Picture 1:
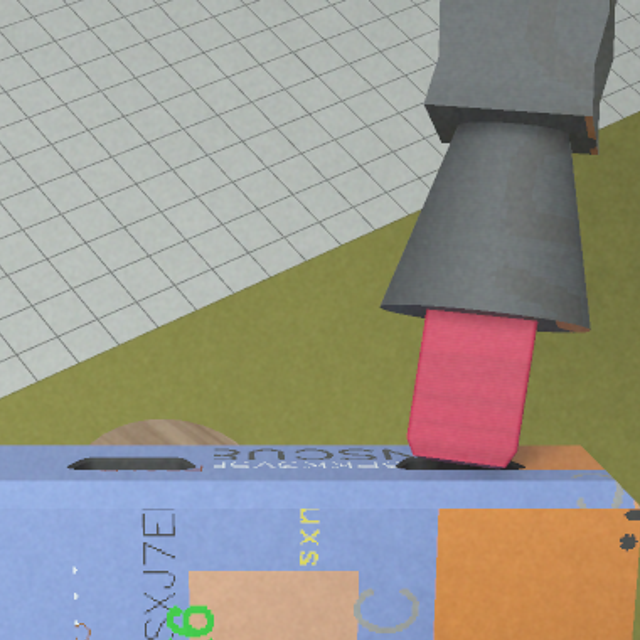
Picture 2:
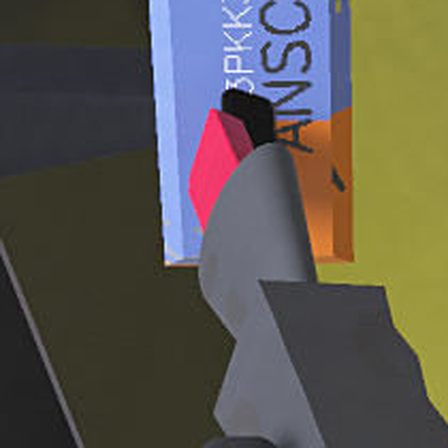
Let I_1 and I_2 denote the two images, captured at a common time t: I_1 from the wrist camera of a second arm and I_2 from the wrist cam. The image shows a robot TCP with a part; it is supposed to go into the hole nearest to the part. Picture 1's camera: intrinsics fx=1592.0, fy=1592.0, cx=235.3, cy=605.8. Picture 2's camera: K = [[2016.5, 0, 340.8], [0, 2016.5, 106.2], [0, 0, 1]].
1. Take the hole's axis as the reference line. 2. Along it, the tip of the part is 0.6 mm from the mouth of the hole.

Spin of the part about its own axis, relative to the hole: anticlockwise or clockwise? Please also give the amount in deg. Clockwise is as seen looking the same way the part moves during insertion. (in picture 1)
Clockwise, 17°

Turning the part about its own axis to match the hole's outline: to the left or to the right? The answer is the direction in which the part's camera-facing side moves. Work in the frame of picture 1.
Right

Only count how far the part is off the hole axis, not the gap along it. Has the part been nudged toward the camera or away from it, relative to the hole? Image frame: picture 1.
Toward it

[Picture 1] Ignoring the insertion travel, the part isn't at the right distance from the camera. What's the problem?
It's too close to the camera.

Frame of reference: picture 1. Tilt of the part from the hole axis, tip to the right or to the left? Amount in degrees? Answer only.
Left, 6°

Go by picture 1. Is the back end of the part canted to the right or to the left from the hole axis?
Right

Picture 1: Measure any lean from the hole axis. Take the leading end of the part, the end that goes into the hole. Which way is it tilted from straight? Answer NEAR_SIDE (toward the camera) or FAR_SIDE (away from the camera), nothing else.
NEAR_SIDE

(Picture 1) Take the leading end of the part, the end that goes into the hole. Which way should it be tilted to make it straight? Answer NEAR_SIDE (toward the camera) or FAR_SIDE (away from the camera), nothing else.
FAR_SIDE
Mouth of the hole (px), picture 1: (458, 463)
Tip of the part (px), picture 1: (460, 462)
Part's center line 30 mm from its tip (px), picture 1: (529, 29)
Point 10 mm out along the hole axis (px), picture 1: (464, 320)
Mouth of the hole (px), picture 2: (249, 142)
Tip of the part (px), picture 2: (213, 144)
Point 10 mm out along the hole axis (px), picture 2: (244, 210)
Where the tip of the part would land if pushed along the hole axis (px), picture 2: (213, 140)
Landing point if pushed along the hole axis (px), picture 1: (460, 471)

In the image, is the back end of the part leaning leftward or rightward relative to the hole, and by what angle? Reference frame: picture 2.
Rightward, 17°
